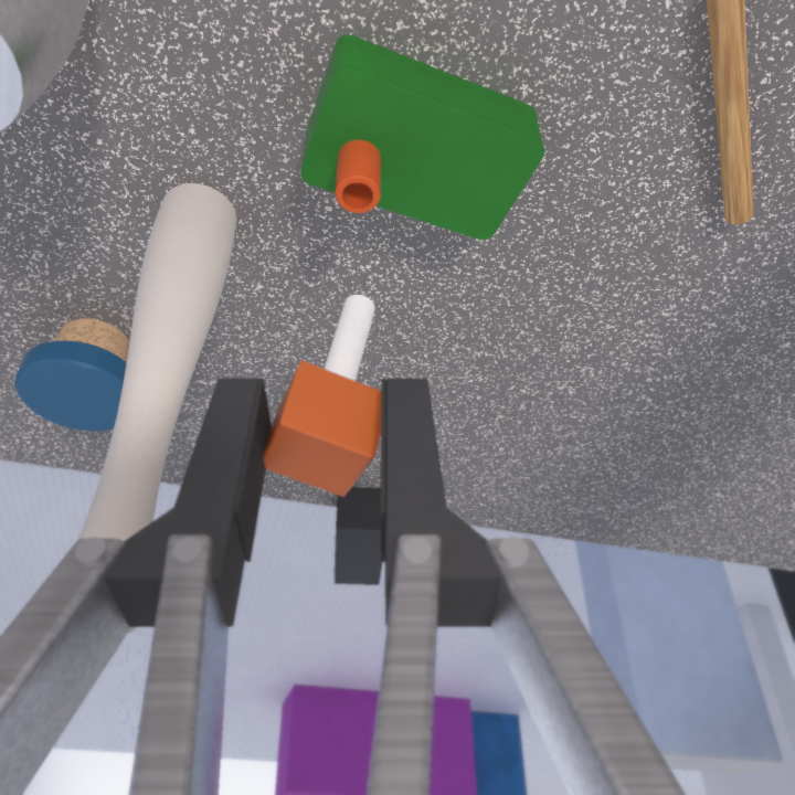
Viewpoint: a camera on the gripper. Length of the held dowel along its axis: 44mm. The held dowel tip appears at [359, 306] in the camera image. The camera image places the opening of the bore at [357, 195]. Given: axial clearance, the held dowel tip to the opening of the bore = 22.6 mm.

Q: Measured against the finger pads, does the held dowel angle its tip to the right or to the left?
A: Right
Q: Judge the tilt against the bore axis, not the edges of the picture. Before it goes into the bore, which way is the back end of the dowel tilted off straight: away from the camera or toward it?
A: The back end is tilted 2° away from the camera.
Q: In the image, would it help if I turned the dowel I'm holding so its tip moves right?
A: No
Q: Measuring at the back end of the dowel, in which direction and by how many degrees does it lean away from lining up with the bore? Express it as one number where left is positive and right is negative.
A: +10°
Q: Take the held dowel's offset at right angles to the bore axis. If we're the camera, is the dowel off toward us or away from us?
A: away from us
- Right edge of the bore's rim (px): [373, 196]
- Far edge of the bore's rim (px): [357, 208]
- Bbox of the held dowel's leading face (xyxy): [344, 294, 374, 316]
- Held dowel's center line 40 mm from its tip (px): [318, 447]
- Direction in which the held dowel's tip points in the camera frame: [0.18, -0.79, 0.59]
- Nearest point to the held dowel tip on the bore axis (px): [354, 259]
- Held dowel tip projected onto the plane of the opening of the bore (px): [362, 242]
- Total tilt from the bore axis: 11°
